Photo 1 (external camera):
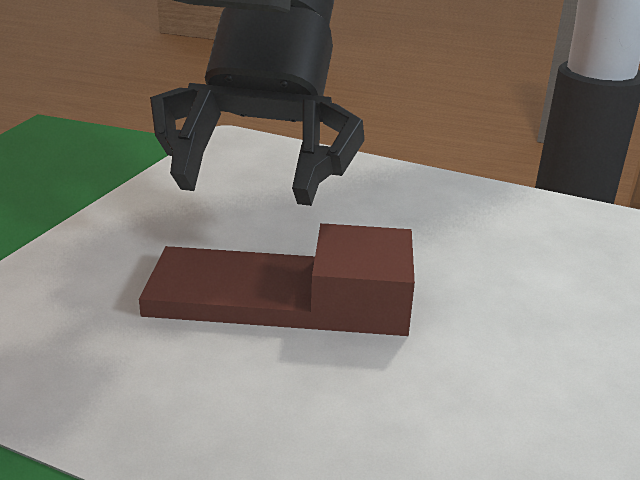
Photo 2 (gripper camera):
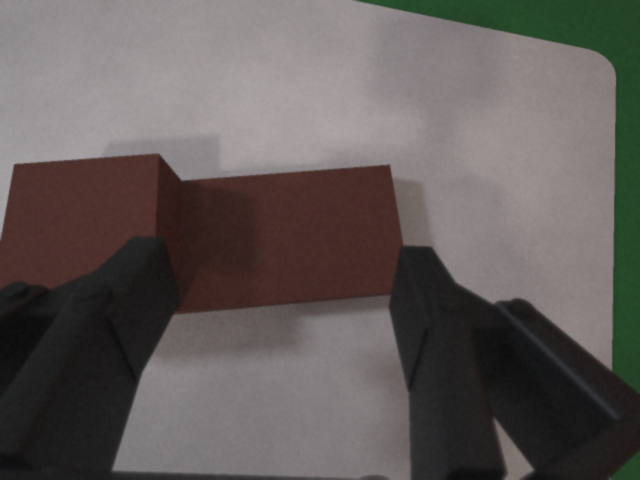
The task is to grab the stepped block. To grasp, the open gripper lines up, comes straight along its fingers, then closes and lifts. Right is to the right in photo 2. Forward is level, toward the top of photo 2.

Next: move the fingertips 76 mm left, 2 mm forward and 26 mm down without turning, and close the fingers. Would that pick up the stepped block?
Yes.

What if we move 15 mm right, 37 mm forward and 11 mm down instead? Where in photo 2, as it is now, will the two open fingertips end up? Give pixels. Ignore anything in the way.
[240, 174] and [421, 181]

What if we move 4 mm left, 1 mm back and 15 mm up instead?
[131, 264] and [390, 273]
